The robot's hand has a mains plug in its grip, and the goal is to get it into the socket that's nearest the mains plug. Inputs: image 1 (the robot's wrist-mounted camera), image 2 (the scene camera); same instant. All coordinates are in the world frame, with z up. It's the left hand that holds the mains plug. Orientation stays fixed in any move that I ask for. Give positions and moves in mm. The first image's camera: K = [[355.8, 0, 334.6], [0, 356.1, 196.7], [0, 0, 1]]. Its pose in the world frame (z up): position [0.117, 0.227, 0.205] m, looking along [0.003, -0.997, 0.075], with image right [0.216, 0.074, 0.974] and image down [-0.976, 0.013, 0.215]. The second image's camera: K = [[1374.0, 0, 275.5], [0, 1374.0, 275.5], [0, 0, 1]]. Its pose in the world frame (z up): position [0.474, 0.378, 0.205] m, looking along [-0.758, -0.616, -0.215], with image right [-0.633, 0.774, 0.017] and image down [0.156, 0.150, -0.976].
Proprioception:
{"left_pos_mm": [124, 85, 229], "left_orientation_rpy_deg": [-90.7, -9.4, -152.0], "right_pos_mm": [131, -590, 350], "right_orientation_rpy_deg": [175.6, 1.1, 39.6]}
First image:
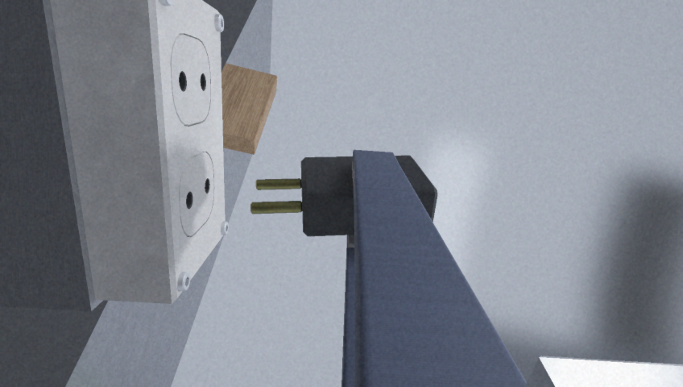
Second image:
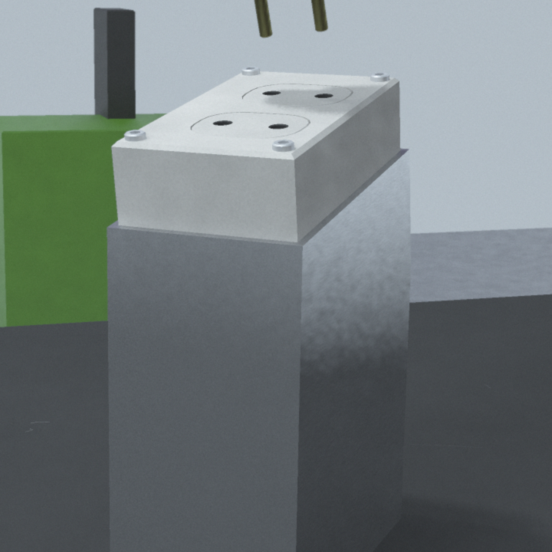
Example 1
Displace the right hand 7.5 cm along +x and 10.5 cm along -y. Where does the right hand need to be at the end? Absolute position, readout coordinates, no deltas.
[206, -695, 350]
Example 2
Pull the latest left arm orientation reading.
[-90.7, -9.4, -152.0]
